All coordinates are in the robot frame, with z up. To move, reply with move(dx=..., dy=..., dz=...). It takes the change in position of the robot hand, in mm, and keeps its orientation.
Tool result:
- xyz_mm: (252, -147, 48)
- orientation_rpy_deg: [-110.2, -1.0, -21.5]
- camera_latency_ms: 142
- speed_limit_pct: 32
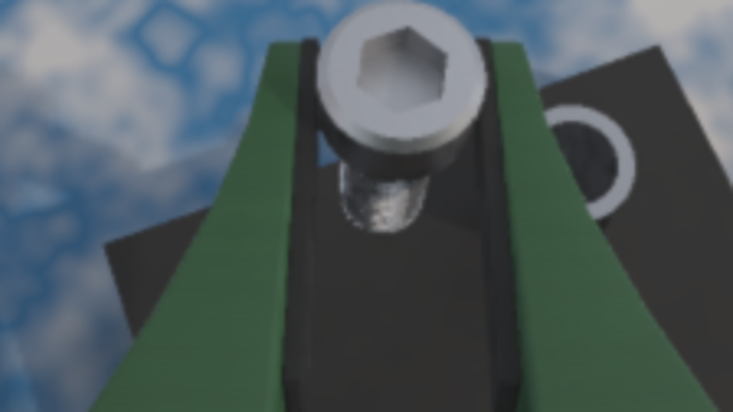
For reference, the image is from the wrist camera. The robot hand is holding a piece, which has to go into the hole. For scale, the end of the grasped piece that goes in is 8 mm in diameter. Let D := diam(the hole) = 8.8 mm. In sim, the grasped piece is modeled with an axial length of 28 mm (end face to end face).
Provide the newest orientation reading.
[-110.2, -1.0, -21.5]
